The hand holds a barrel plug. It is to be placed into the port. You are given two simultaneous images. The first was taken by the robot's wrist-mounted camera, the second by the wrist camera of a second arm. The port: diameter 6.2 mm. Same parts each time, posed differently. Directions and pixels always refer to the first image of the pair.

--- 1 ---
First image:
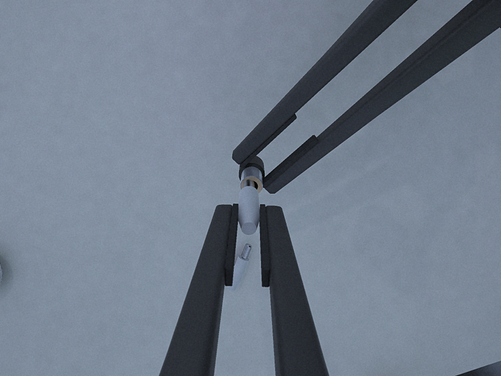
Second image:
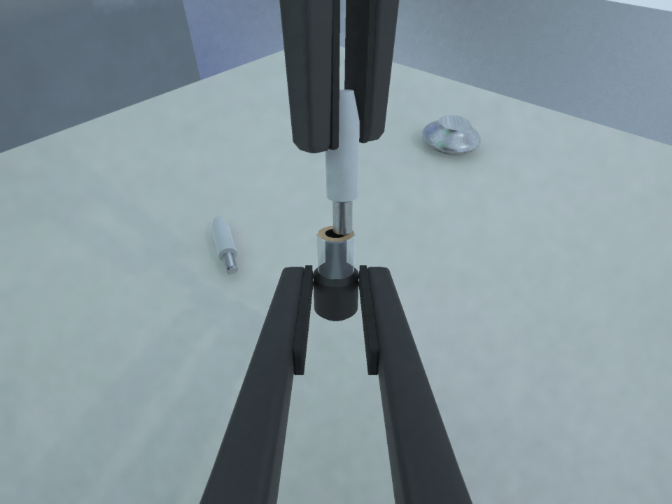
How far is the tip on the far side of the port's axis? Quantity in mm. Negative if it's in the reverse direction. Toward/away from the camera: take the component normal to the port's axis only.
-1.4

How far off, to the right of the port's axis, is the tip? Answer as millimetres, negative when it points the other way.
-1.3
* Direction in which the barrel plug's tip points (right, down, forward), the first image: [0.00, -0.45, 0.89]

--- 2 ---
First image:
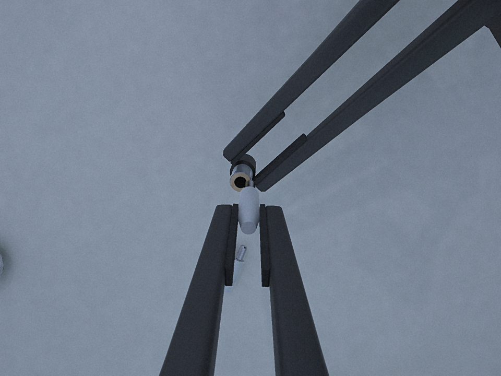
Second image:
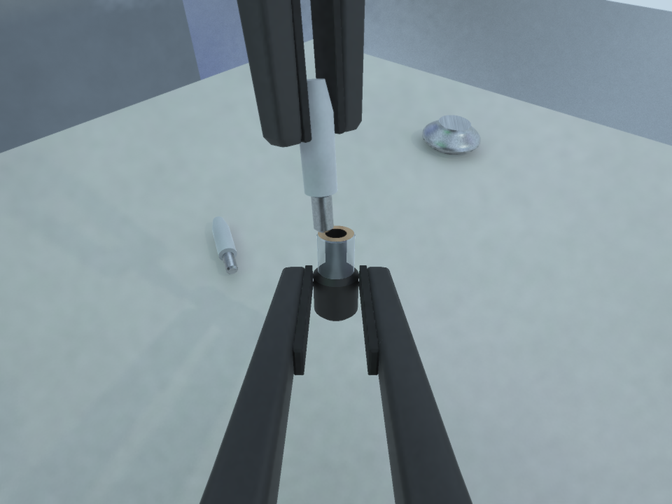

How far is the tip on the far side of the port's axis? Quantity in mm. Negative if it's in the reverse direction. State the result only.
-0.8

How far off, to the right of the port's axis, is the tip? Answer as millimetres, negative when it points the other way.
4.6
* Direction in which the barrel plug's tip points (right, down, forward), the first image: [0.01, -0.43, 0.90]

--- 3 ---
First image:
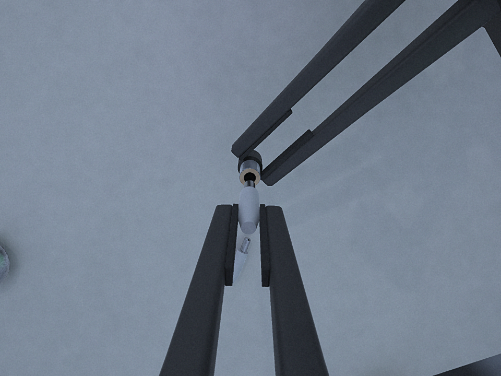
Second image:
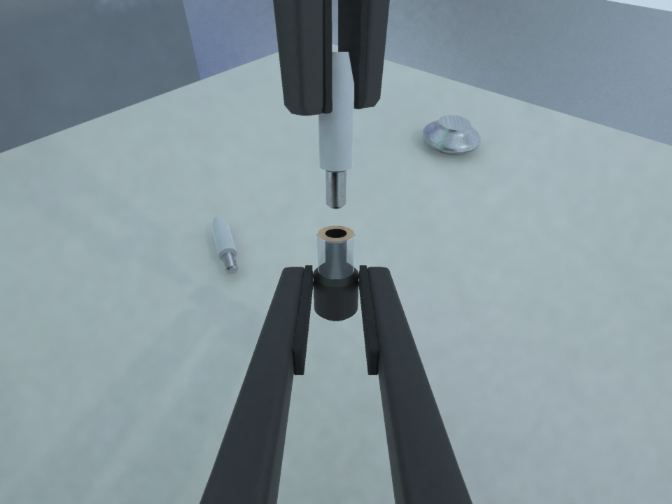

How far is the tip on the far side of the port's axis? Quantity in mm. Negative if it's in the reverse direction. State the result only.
0.0

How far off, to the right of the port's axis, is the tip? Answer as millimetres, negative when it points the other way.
0.0
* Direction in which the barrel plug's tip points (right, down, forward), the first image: [0.01, -0.43, 0.90]

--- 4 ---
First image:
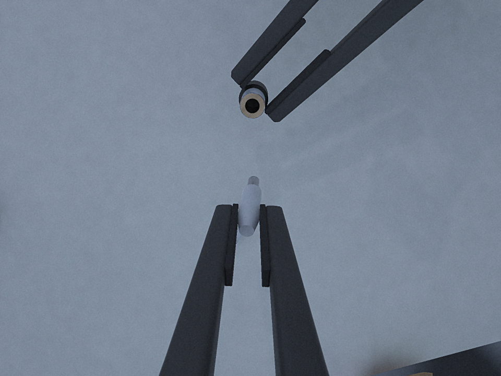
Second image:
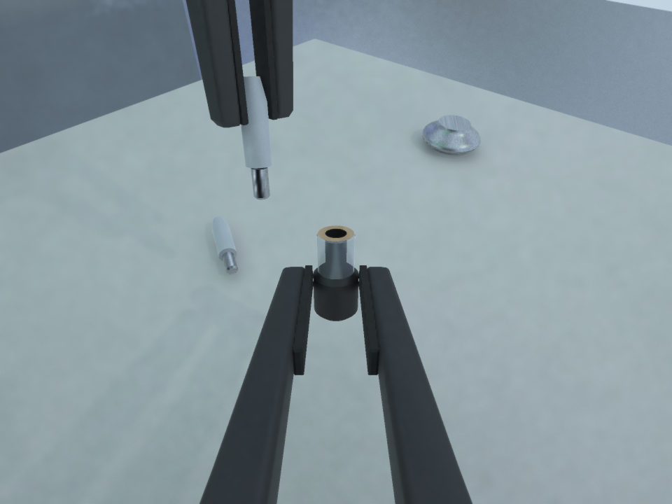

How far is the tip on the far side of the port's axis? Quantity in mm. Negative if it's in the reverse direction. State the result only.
34.2

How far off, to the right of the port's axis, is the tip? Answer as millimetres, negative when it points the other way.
4.0
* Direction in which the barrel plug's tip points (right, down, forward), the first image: [0.08, -0.52, 0.85]

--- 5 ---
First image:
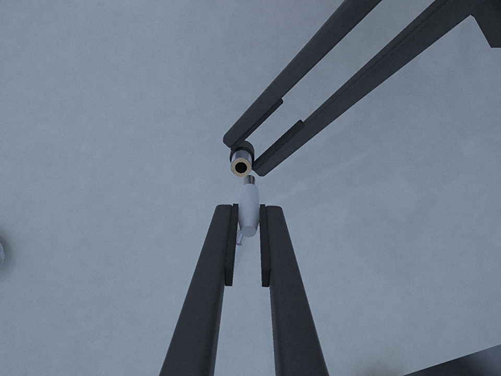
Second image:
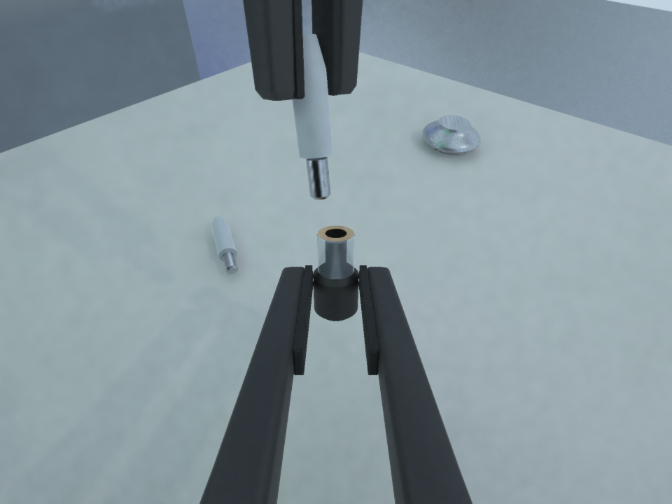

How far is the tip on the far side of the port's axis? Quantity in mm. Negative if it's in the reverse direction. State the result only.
0.8

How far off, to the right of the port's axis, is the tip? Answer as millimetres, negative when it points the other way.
4.6
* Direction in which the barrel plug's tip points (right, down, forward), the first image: [0.01, -0.55, 0.84]
